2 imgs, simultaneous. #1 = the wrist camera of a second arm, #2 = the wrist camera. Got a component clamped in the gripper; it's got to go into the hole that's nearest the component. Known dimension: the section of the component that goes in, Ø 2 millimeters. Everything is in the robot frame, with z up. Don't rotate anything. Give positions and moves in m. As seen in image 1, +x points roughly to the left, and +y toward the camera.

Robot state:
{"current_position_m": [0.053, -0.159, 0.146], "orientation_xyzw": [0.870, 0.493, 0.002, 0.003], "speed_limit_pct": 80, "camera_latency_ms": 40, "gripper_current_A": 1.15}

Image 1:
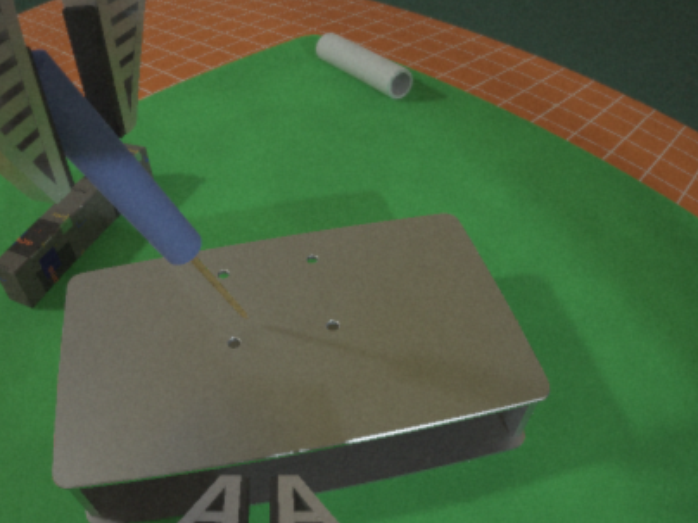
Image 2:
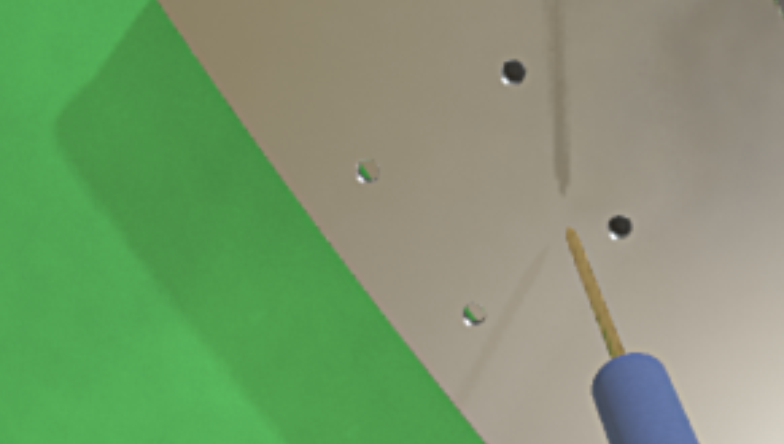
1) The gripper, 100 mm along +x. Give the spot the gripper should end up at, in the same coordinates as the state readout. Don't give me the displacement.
[0.153, -0.159, 0.146]
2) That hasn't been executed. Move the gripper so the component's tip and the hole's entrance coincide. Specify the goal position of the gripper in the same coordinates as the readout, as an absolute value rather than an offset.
[0.058, -0.153, 0.143]
